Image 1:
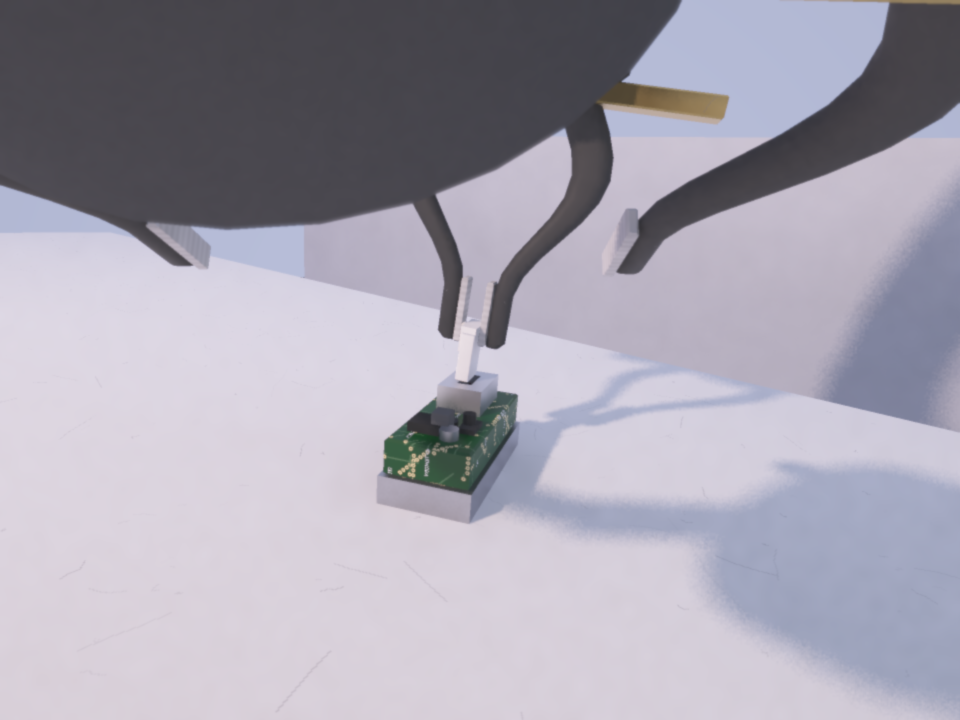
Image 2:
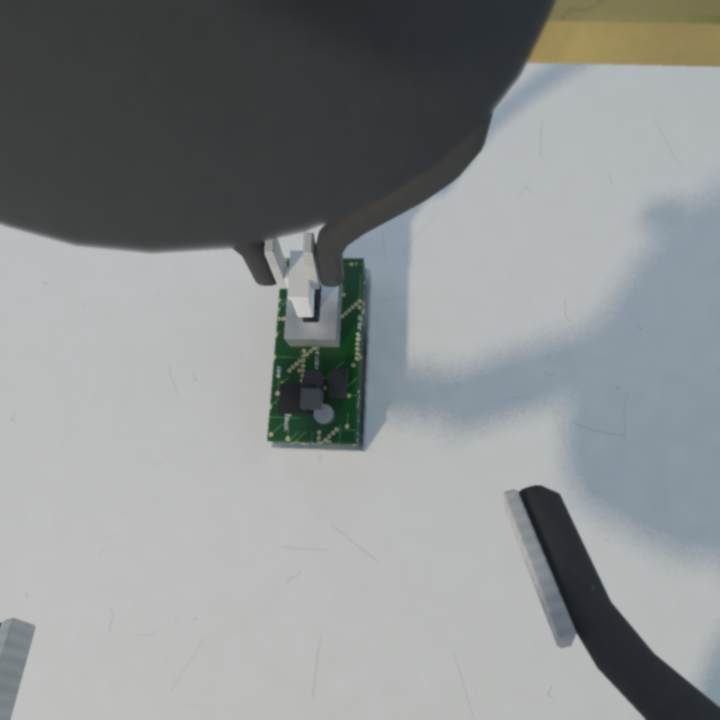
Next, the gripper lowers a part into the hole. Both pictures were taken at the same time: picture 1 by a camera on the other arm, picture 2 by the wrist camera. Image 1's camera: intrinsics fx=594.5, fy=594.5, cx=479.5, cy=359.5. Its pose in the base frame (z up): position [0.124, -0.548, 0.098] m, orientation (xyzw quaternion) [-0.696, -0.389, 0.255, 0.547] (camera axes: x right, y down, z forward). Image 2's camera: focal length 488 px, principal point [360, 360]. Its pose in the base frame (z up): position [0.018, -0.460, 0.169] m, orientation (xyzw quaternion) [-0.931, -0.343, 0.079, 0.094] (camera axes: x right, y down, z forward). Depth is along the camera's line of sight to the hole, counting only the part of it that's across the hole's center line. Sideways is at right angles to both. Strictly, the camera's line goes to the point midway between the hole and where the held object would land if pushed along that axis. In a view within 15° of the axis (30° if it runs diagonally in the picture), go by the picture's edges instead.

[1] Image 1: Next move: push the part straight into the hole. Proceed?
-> Not yet. Swing the part's top 5 deg to the left, pivoting on its bottom. Move the part 1.3 mm to the right and 1.6 mm nearer to the camera. Then guide it straight in.
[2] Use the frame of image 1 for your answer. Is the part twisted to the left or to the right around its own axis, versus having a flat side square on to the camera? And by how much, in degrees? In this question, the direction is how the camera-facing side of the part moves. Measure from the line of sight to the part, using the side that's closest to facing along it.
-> 14 deg left
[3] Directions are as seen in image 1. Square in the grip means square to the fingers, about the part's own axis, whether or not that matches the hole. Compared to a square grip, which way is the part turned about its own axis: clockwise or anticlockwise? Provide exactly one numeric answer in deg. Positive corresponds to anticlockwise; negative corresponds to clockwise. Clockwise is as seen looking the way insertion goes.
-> 0
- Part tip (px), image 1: [465, 376]
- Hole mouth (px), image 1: [469, 379]
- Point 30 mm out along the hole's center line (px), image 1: [475, 290]
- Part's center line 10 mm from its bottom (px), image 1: [470, 348]
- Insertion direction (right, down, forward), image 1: [-0.07, 0.96, 0.27]
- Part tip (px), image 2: [306, 299]
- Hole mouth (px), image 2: [312, 303]
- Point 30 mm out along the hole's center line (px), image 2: [288, 258]
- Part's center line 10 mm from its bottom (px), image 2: [302, 286]
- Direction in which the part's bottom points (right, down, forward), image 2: [-0.01, 0.22, 0.98]
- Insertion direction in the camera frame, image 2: [0.08, 0.23, 0.97]
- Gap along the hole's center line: 0.4 mm
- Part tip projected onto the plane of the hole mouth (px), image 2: [306, 299]
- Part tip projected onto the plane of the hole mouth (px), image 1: [465, 377]
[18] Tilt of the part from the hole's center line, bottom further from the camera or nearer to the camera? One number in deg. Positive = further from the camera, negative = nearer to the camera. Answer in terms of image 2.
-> 3
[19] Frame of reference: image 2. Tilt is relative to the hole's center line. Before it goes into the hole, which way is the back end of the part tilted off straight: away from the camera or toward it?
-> The back end is tilted 3° toward the camera.
